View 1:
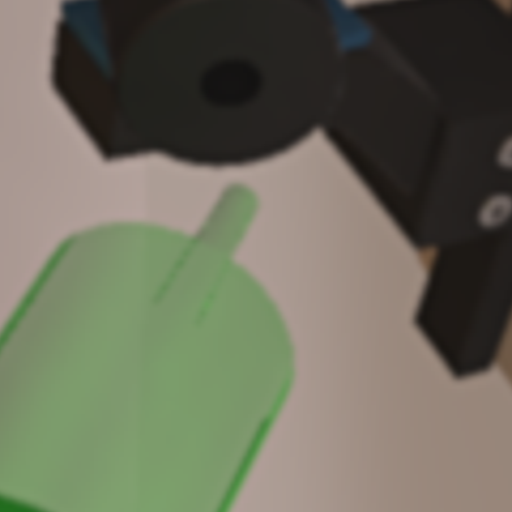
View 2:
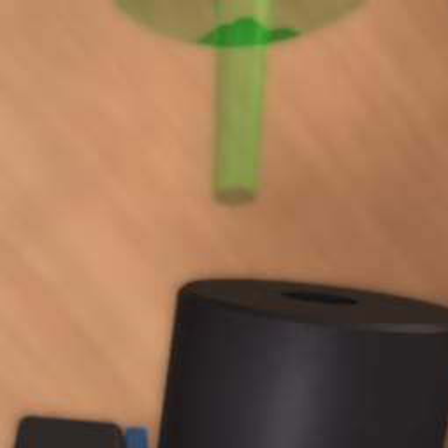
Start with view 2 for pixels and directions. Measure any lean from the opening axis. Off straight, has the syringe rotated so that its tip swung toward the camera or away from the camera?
Toward the camera
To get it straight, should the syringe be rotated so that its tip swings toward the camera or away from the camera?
Away from the camera
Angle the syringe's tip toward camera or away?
away
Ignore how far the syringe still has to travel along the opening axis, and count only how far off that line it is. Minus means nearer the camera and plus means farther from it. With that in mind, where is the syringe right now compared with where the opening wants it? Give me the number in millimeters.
-2.5 mm
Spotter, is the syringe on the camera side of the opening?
Yes
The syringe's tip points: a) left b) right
b
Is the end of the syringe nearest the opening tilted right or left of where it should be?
right
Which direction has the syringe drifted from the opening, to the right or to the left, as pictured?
It has drifted to the left.
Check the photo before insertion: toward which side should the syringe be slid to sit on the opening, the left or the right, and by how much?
The right, 6.2 mm
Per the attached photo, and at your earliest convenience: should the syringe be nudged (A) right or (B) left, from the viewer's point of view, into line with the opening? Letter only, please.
A
